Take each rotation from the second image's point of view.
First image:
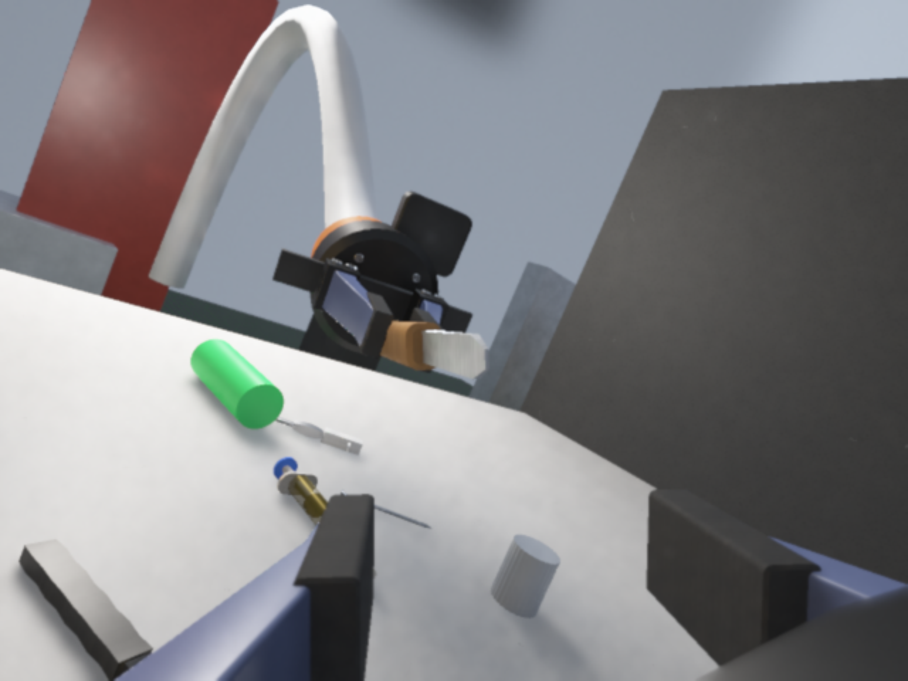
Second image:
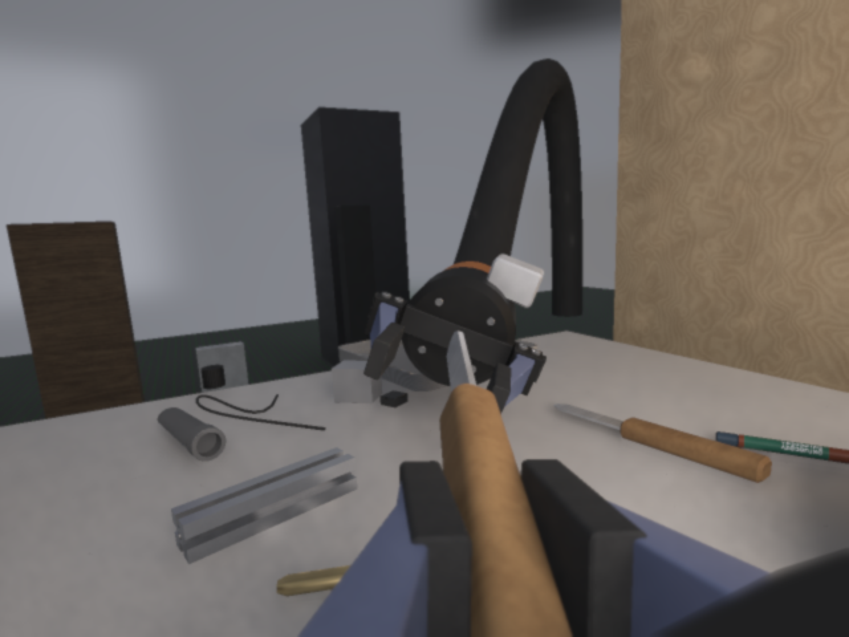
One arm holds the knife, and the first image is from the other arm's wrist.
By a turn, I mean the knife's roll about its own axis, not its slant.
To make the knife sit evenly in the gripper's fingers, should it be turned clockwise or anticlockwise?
anticlockwise
